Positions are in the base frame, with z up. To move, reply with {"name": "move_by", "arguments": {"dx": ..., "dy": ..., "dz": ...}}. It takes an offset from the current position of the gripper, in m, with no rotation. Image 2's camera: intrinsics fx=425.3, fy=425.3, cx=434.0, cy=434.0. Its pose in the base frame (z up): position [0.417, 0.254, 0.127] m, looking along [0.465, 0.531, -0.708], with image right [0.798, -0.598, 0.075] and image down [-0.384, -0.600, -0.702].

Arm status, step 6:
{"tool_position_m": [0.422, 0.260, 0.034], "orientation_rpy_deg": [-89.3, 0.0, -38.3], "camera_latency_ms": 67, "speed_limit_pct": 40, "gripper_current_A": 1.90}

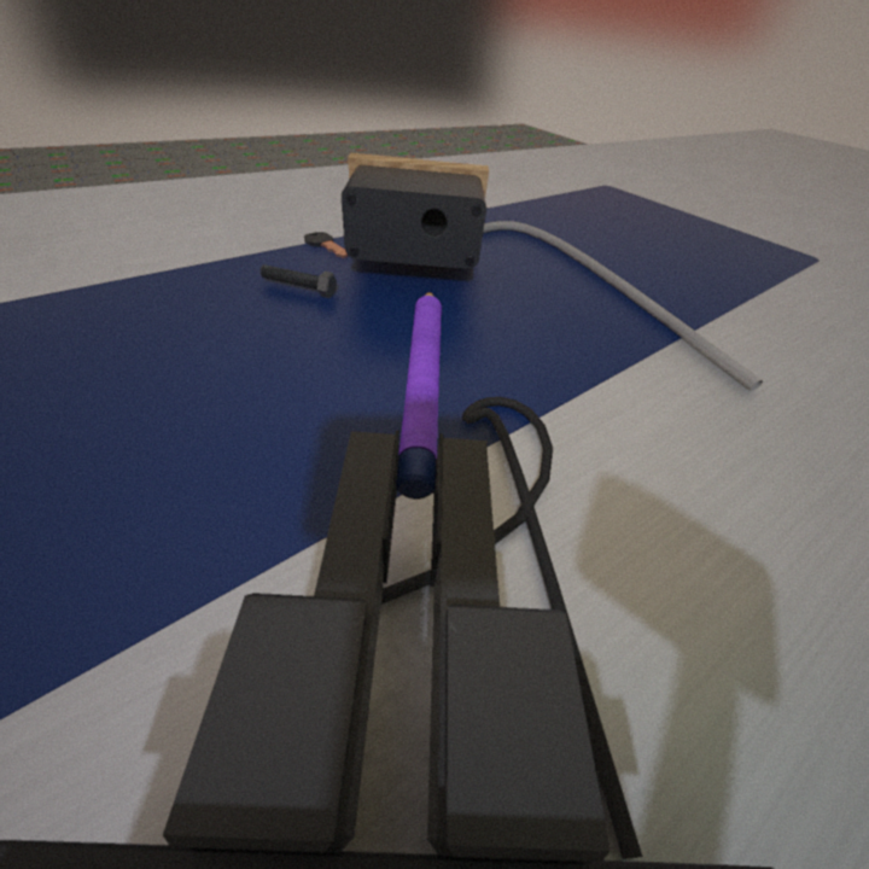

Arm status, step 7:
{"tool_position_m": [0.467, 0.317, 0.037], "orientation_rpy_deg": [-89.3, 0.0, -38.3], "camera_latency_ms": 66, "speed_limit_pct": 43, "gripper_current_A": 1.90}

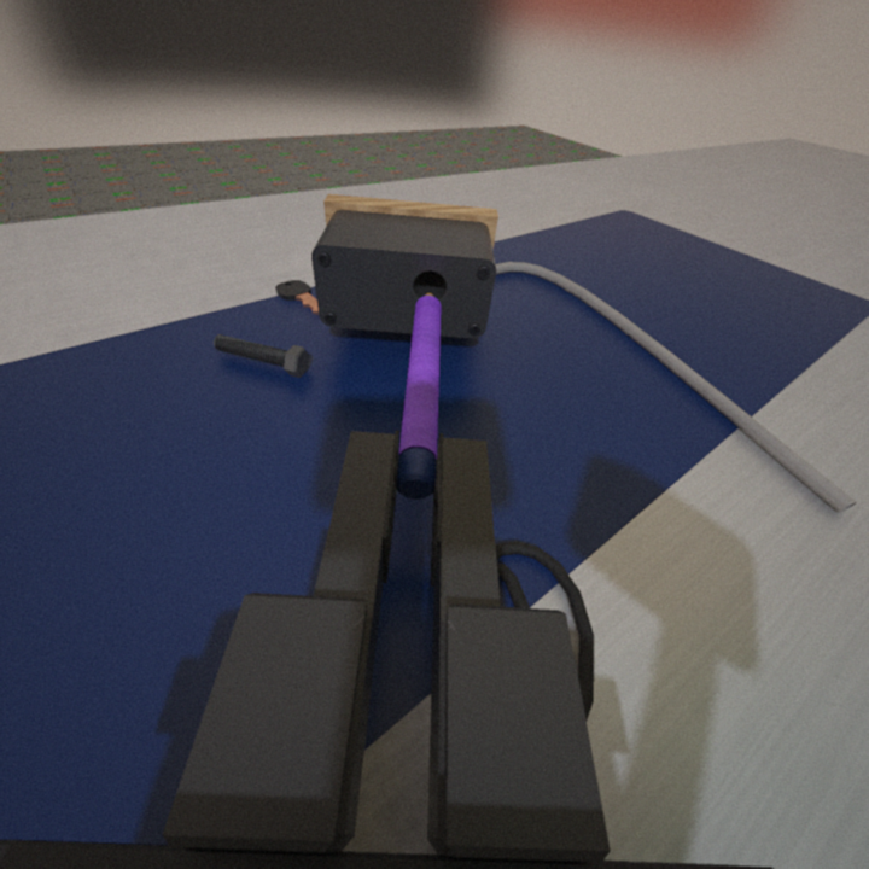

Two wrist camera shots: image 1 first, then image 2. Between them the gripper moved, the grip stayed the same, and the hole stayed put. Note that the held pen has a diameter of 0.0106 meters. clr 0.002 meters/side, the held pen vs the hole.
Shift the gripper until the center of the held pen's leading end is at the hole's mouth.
{"name": "move_by", "arguments": {"dx": 0.001, "dy": 0.001, "dz": 0.002}}
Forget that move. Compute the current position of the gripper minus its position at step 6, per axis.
[0.045, 0.057, 0.003]
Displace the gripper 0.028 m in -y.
{"name": "move_by", "arguments": {"dx": 0.000, "dy": -0.028, "dz": 0.000}}
